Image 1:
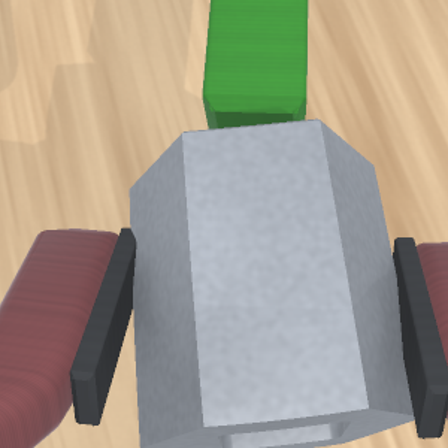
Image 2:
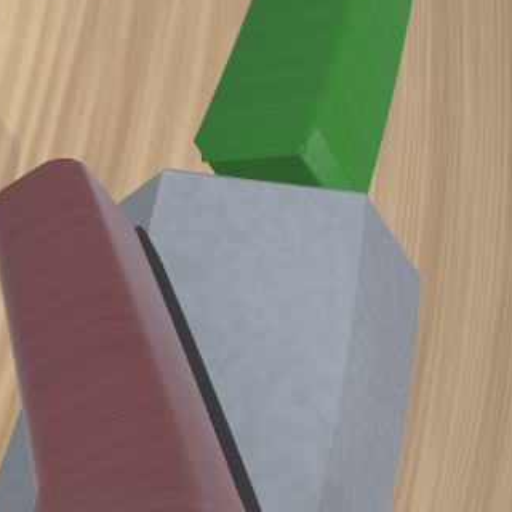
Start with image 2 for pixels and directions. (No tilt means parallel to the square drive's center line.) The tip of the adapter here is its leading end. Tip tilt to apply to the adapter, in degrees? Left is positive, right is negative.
-10.6°
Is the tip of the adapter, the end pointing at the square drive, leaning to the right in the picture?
No
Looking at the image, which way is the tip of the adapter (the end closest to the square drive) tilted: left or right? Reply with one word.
left
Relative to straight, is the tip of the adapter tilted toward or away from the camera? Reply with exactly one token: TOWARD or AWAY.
TOWARD
